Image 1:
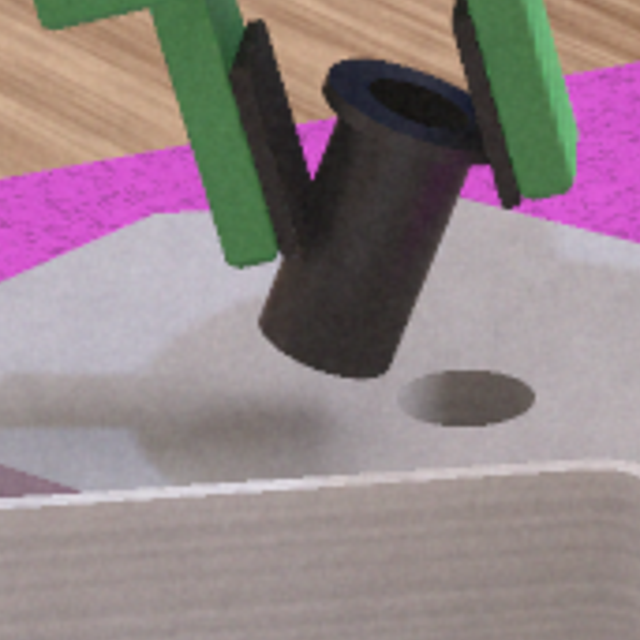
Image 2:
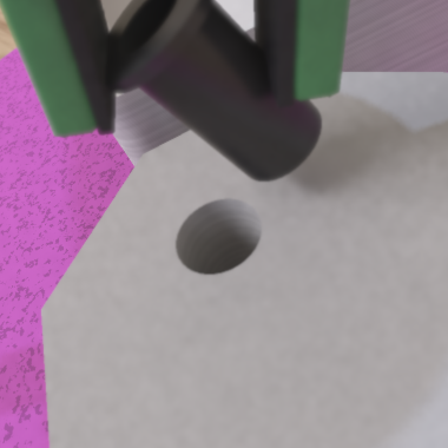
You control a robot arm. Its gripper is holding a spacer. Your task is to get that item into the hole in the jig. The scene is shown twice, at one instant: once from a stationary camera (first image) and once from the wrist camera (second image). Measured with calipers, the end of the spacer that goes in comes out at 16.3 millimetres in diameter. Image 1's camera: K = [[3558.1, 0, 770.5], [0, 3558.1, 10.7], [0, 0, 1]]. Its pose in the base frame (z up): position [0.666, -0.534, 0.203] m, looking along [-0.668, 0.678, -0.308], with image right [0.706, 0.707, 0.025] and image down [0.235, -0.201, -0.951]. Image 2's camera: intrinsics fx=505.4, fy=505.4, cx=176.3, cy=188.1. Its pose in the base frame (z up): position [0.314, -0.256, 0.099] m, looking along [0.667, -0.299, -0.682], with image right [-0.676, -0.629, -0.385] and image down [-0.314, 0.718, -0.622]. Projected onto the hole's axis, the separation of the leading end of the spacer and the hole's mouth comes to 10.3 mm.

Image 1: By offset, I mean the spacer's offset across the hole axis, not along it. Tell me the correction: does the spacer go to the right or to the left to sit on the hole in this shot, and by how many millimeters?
To the right, 16 millimeters
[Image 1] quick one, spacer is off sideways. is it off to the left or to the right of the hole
to the left
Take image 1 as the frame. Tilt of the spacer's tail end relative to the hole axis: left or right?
right
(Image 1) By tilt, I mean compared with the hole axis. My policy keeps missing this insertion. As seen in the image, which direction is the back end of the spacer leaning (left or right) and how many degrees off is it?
Right, 21 degrees
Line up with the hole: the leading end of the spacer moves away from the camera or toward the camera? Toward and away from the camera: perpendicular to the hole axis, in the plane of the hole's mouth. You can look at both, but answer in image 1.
away
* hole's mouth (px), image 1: [465, 397]
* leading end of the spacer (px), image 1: [325, 342]
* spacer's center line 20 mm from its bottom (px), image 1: [384, 192]
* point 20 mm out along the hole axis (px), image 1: [465, 241]
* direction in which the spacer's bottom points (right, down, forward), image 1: [-0.38, 0.88, 0.28]
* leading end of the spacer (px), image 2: [279, 140]
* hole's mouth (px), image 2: [217, 234]
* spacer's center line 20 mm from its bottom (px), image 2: [202, 69]
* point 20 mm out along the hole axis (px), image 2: [175, 162]
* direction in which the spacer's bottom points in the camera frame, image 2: [0.68, 0.48, 0.55]
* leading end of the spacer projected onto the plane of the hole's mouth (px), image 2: [293, 178]
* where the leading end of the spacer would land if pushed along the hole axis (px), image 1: [326, 423]
